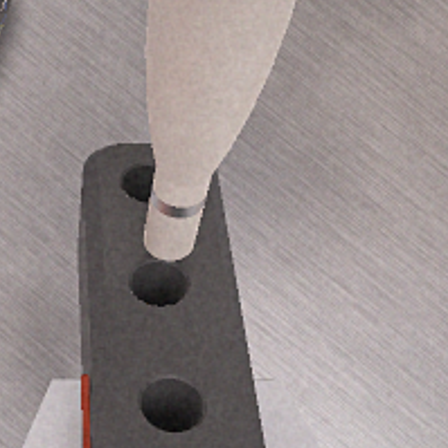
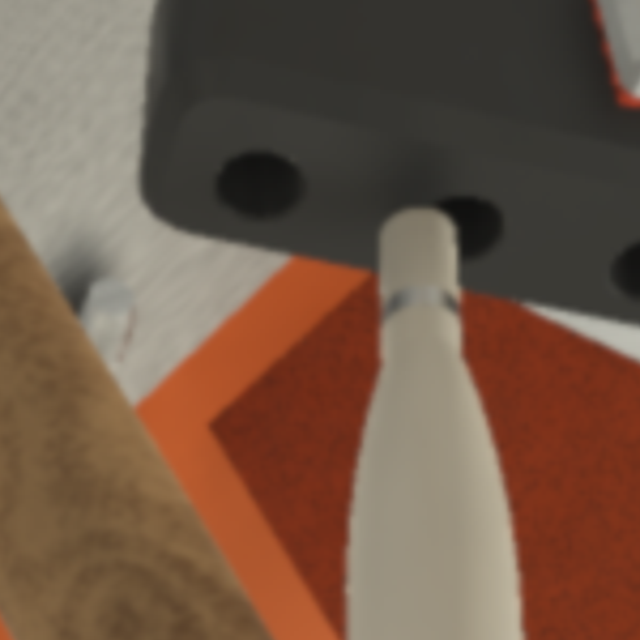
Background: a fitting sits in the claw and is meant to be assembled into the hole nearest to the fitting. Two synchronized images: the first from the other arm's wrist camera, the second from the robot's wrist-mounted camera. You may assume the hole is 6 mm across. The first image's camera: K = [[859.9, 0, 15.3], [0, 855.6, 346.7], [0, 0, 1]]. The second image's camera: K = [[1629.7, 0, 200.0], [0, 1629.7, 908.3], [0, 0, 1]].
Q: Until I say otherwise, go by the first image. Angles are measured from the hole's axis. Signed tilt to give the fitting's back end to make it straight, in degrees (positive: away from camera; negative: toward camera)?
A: +1.9°

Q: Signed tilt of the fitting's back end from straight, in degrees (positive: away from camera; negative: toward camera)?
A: -1.9°

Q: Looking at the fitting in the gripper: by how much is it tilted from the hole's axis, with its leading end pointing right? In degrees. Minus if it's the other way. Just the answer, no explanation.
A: -0.7

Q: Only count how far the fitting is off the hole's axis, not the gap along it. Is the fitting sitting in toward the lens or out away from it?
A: out

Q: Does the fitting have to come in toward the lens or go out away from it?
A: in
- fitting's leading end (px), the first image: (168, 242)
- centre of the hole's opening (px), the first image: (159, 282)
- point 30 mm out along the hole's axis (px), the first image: (207, 33)
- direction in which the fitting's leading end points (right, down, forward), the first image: [0.01, 0.54, 0.84]
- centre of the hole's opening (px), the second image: (460, 230)
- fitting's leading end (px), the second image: (416, 234)
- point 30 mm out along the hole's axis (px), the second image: (464, 591)
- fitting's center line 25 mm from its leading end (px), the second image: (429, 539)
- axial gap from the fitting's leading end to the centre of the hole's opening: 2.2 mm
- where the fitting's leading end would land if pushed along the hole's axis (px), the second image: (416, 210)
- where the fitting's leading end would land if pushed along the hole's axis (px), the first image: (165, 256)

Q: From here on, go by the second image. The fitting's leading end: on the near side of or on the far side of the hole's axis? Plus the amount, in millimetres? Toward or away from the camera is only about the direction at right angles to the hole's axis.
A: near side, 2.2 mm

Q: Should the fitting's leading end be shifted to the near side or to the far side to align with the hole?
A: far side
